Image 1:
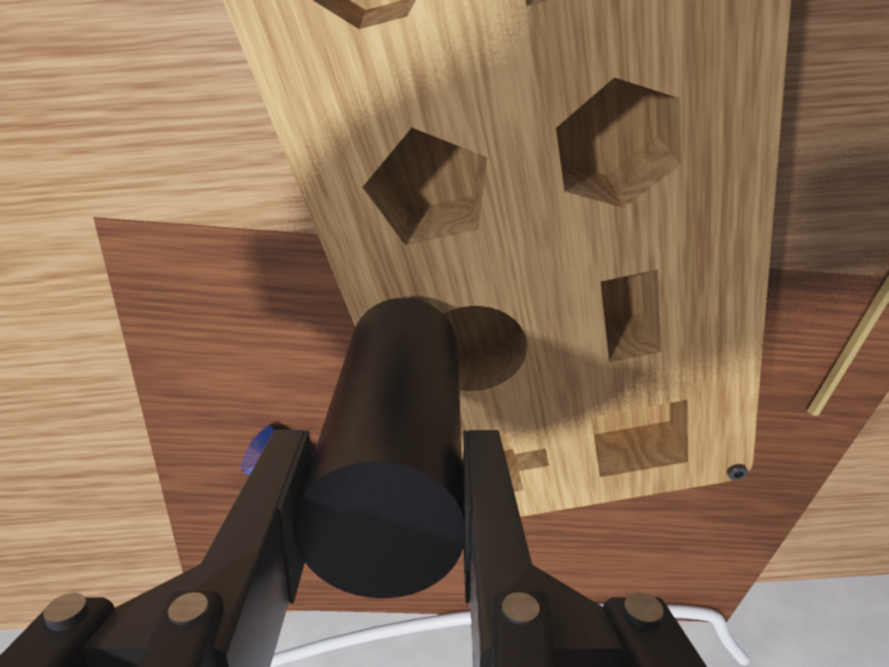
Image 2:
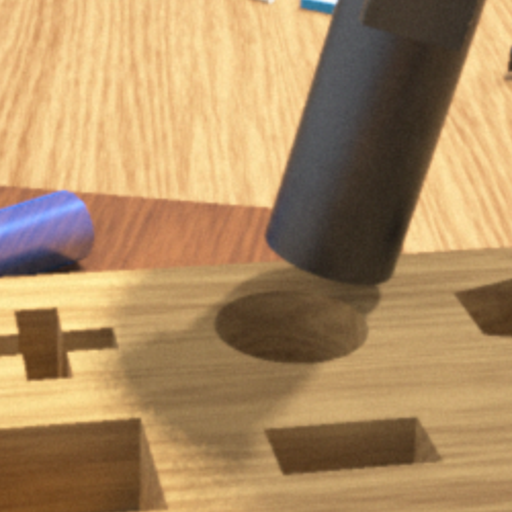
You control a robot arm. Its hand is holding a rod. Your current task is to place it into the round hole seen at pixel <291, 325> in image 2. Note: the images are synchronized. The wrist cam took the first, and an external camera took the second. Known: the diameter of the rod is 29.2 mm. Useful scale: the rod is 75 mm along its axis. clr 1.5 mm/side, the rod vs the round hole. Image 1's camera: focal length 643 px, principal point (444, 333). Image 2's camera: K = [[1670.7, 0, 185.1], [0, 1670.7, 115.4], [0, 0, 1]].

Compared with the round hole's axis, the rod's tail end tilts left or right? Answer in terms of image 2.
Right
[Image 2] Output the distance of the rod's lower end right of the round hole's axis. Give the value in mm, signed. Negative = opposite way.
7
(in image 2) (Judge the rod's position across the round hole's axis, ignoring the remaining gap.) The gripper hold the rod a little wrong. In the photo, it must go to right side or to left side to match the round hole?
Left side
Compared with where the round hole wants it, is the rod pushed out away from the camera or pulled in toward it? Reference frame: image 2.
Pushed out
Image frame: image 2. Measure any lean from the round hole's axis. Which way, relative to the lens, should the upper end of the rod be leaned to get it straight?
Toward the lens
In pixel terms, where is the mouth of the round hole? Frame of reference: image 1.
(472, 350)
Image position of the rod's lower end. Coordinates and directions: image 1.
(404, 347)
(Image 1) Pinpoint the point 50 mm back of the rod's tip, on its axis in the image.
(390, 451)
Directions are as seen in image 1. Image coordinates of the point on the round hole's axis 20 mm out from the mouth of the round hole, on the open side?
(477, 397)
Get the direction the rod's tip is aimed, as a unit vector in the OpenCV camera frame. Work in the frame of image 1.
[0.00, -0.40, 0.92]
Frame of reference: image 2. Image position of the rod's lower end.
(329, 252)
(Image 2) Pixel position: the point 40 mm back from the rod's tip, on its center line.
(383, 83)
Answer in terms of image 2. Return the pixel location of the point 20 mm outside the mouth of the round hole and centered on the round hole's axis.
(295, 238)
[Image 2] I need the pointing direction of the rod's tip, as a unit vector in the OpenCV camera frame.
[-0.26, 0.91, 0.33]
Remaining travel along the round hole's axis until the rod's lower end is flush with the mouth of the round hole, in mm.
8 mm
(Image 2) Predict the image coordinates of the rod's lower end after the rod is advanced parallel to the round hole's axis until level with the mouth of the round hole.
(327, 285)
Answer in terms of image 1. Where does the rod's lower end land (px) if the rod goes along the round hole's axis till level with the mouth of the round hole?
(405, 330)
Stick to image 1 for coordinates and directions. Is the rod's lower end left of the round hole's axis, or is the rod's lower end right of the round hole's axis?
Left
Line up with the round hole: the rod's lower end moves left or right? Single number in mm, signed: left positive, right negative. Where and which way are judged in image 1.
-19
